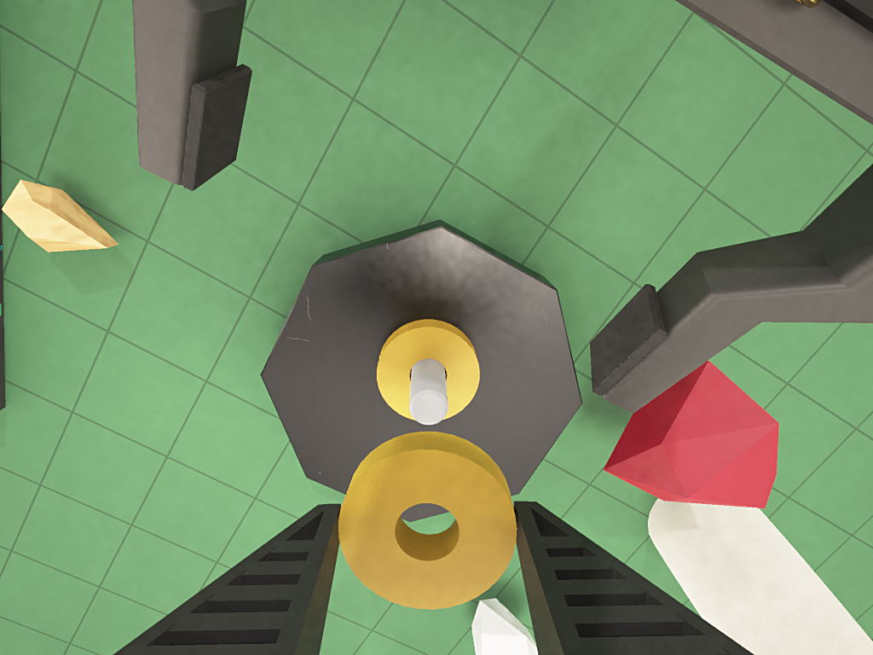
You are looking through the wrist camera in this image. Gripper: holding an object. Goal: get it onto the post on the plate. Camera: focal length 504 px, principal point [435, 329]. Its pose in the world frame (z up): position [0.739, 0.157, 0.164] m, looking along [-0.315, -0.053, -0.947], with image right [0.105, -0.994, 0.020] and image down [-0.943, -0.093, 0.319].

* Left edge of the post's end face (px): [412, 409]
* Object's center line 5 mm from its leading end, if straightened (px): [429, 524]
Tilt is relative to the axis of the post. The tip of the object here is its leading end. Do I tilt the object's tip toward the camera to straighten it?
Yes.
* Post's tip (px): [428, 408]
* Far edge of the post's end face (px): [429, 423]
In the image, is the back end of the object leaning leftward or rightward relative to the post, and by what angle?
Leftward, 2.7°
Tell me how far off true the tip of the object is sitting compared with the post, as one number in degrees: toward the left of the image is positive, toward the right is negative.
-2.7°
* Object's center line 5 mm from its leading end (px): [427, 521]
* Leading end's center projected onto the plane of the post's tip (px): [427, 410]
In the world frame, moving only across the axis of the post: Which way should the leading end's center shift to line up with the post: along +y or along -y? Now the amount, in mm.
0 mm
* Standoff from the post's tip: 43 mm
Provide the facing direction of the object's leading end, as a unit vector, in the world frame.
[-0.11, -0.06, -0.99]
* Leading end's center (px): [428, 507]
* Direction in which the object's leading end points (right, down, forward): [0.03, -0.21, 0.98]
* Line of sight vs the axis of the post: 27.6°
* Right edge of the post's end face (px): [445, 408]
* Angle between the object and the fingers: 7.0°
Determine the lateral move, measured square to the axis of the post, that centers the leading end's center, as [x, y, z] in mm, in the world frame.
[0.4, -0.2, 0.0]
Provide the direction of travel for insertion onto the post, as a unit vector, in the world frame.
[0.00, 0.00, -1.00]
